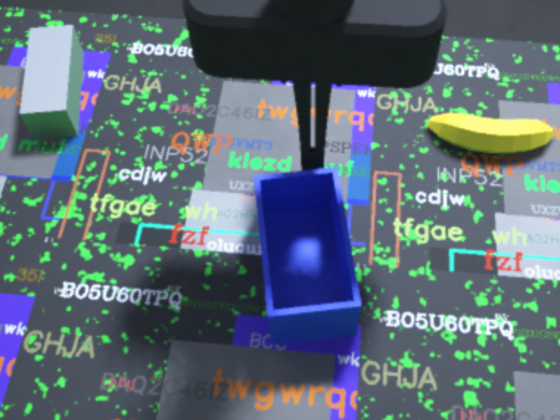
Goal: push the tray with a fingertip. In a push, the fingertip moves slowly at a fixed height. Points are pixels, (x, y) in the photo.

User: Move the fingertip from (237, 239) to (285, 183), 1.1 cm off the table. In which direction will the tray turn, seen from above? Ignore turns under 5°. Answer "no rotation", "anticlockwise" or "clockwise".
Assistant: clockwise
